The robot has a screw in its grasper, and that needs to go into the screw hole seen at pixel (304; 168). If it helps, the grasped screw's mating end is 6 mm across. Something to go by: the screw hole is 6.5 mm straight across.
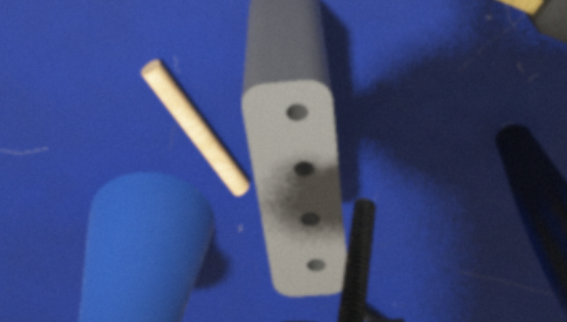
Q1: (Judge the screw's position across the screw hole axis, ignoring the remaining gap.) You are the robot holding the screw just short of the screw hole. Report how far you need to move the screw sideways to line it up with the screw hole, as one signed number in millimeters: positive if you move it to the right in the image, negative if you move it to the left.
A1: -15.9 mm
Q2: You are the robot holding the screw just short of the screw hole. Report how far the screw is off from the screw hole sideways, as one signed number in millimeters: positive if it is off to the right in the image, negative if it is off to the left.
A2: +15.9 mm
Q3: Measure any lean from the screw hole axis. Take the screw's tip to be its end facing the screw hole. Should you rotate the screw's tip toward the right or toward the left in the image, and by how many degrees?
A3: Toward the left, 13.5°
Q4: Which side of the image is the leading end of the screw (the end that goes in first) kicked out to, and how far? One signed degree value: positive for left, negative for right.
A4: -13.5°
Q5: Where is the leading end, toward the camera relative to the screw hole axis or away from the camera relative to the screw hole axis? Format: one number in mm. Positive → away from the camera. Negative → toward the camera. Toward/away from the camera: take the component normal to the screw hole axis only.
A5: -9.6
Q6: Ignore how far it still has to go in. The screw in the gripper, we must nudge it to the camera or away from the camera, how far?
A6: Away from the camera, 9.6 mm.
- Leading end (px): (365, 205)
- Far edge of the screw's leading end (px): (365, 212)
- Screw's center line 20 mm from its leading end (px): (356, 274)
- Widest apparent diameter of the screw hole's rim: 21 px
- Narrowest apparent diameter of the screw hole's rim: 16 px
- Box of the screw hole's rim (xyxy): [293, 161, 314, 176]
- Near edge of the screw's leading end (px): (364, 197)
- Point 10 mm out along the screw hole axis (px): (305, 194)
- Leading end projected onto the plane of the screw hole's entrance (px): (354, 140)
